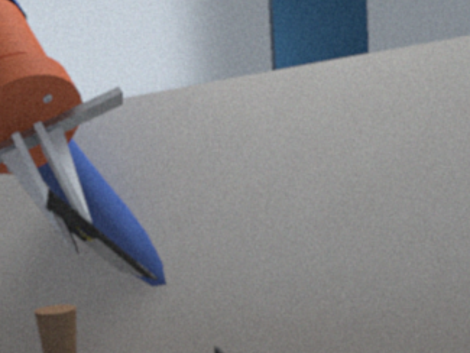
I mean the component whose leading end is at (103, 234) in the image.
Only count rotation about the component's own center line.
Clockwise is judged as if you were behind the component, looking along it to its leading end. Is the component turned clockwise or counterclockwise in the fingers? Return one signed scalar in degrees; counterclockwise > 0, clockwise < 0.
-25.3
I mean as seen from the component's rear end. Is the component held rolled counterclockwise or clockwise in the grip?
Clockwise
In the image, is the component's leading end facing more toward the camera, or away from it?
Toward
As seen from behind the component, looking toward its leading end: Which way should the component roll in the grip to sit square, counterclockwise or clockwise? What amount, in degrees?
Counterclockwise, 25.3°
